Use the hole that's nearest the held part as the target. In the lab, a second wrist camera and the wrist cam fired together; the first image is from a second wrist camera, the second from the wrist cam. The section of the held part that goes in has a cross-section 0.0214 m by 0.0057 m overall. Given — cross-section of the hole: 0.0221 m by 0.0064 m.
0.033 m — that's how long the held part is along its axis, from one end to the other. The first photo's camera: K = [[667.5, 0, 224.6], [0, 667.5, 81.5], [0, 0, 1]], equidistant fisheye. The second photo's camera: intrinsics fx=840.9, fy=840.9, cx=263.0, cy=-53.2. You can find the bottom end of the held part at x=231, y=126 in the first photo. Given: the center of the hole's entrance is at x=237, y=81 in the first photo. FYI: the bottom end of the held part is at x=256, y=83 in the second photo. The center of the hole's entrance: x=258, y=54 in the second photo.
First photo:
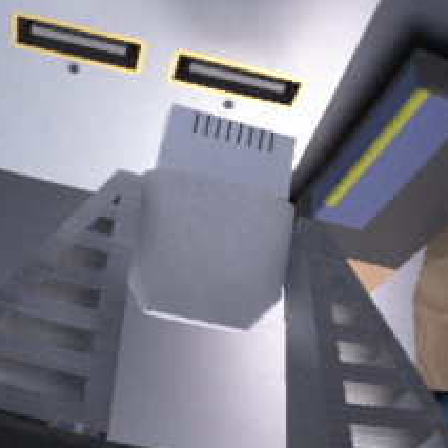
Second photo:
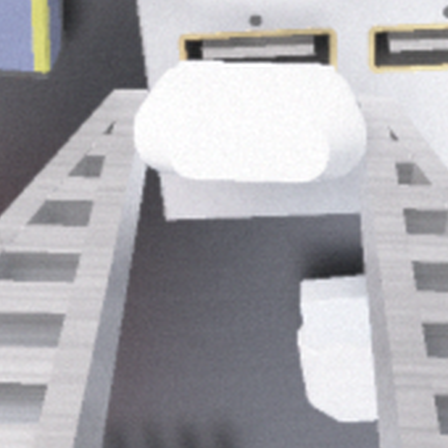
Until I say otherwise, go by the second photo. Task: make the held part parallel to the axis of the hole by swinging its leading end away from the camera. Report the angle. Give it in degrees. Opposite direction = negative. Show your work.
Leading end at x=256, y=83
30 mm back along its center line: x=249, y=142
If it were straight, that would be at x=250, y=234
The difference has a component of 79.3 px towards the camera
At about 7.5 px/mm, that's 79.3 / 7.5 = 10.6 mm
Its rear end leans asin(10.6 / 30) = 21° that way, so its leading end points away from the camera
Answer: -21

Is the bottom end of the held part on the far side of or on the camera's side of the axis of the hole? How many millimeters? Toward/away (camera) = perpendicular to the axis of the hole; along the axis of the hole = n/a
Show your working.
The second photo: leading end at x=256, y=83, hole at x=258, y=54
The first photo: leading end at x=231, y=126, hole at x=237, y=81
Let g be the gap along the axis, d the offset away from the second photo's camera, and s the offset to the right in the second photo
s ≈ -0.1 mm
In the second photo it looks 4.0 mm out along the axis: 0.51 g + 0.86 d = 4.0
In the first photo it looks 7.5 mm out along the axis: 0.68 g - 0.7 d - 0.21 s = 7.5
Solving: g = 9.8 mm, d = -1.2 mm
Answer: 1.2 mm to the camera's side
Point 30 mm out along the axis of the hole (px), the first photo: x=224, y=222
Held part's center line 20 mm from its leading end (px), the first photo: x=210, y=241
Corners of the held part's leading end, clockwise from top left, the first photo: x=173, y=102, x=297, y=136, x=285, y=147, x=166, y=114
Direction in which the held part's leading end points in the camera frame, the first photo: [0.17, -0.88, 0.45]
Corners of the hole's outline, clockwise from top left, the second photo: x=183, y=39, x=330, y=33, x=331, y=69, x=187, y=75
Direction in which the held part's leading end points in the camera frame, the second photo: [0.02, -0.05, 1.00]
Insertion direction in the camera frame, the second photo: [0.01, -0.40, 0.92]
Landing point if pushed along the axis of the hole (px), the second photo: x=257, y=47
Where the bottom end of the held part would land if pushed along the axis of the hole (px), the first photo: x=235, y=85
